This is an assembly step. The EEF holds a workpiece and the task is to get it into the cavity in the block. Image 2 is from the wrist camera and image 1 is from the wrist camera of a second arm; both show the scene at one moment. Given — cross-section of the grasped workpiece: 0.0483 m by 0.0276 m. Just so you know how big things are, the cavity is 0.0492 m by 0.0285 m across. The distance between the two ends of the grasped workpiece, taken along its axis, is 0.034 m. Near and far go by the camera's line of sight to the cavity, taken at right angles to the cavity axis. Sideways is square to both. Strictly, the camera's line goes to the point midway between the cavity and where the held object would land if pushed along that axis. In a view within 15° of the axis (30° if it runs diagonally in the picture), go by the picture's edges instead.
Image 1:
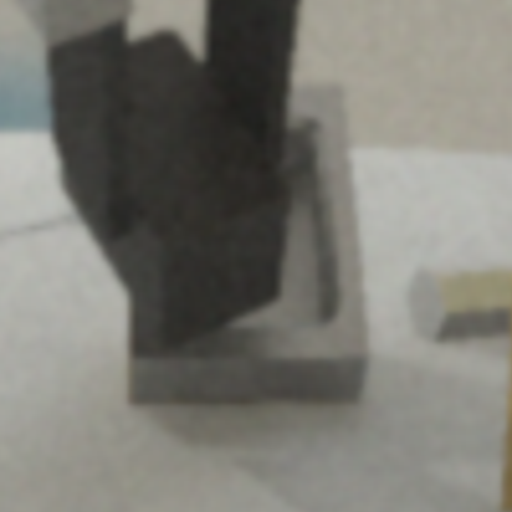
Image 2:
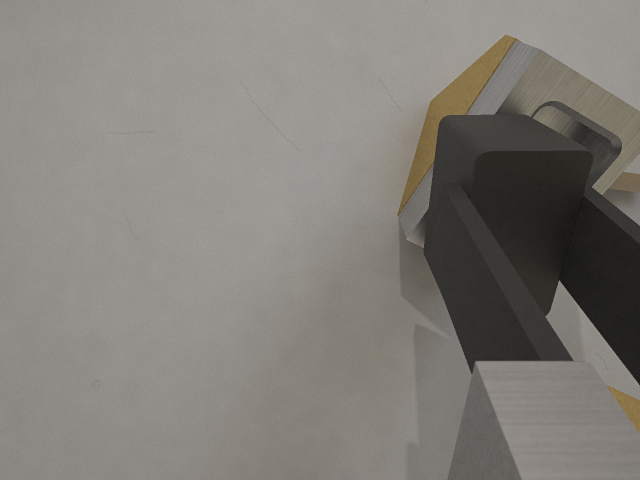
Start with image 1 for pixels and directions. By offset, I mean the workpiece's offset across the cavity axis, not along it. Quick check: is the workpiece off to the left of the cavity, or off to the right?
It's off to the left.

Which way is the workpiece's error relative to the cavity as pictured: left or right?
Left

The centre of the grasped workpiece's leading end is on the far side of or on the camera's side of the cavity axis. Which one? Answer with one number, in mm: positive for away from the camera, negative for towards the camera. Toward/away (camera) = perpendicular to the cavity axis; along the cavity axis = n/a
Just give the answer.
-9.0

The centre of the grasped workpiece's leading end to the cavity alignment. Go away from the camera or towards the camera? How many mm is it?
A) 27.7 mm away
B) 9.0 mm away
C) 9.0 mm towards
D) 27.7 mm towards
B

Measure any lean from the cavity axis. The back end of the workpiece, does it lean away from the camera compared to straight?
Yes

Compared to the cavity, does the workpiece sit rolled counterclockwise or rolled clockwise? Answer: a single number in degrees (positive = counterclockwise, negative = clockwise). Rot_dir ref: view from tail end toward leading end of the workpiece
27
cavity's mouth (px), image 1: (255, 216)
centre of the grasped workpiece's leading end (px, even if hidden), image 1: (167, 238)
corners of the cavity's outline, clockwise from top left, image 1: (183, 122), (315, 122), (332, 318), (189, 319)
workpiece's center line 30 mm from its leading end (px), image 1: (169, 144)
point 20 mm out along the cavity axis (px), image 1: (261, 160)
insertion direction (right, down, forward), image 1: [0.02, 0.51, 0.86]
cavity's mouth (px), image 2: (530, 192)
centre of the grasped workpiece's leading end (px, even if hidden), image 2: (473, 191)
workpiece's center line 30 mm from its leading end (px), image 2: (510, 235)
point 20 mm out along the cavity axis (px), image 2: (558, 221)
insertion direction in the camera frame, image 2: [0.00, -0.51, 0.86]
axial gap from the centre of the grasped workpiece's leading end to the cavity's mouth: 3.5 mm
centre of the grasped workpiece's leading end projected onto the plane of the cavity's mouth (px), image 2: (470, 187)
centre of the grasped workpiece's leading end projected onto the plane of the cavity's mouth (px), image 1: (167, 247)

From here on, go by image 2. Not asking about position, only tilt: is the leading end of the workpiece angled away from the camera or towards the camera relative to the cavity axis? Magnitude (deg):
away, 1°
